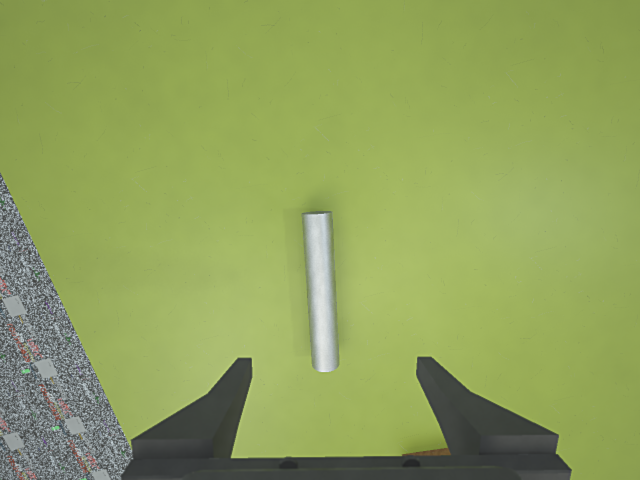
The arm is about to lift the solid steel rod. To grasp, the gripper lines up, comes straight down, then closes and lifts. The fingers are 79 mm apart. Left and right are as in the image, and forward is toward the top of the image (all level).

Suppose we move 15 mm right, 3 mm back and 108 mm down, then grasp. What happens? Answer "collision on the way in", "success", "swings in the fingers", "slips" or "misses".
success
